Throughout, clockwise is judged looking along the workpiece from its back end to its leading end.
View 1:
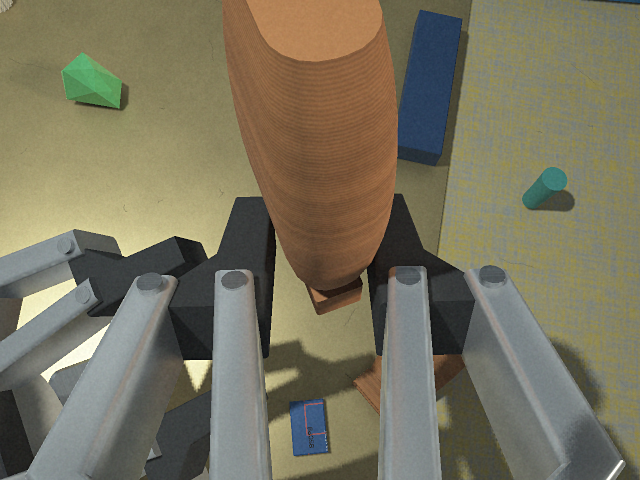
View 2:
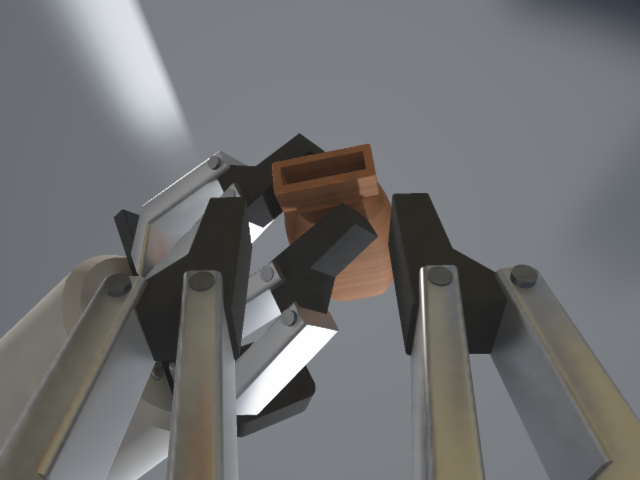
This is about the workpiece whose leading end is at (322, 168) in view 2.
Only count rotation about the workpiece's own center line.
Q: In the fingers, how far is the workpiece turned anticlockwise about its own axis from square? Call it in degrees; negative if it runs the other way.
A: 19.4
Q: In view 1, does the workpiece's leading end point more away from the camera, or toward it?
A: away
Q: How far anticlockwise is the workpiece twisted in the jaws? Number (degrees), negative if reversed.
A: 19.4
